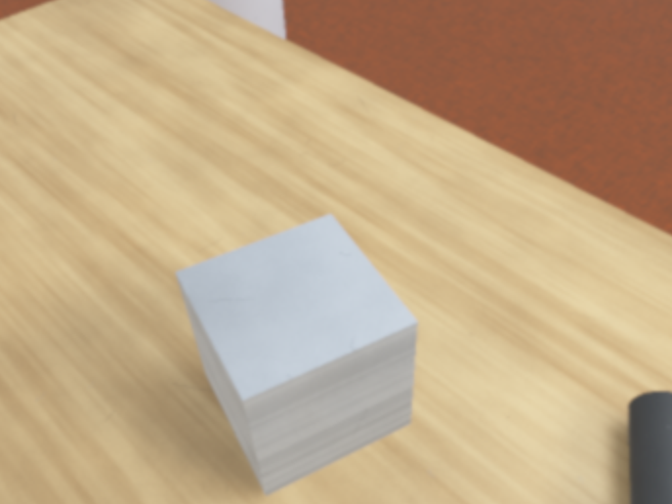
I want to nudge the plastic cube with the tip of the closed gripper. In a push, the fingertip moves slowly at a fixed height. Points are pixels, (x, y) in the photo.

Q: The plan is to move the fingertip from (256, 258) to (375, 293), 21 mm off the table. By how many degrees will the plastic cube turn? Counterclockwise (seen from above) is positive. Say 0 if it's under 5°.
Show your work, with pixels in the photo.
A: In the photo, it goes mostly right.
The center of mass is at (299, 351). Projected to the push's height, it's at (300, 360).
The push's line passes above the center of mass.
Pushing right, above the center of mass, turns it clockwise.
Answer: -35
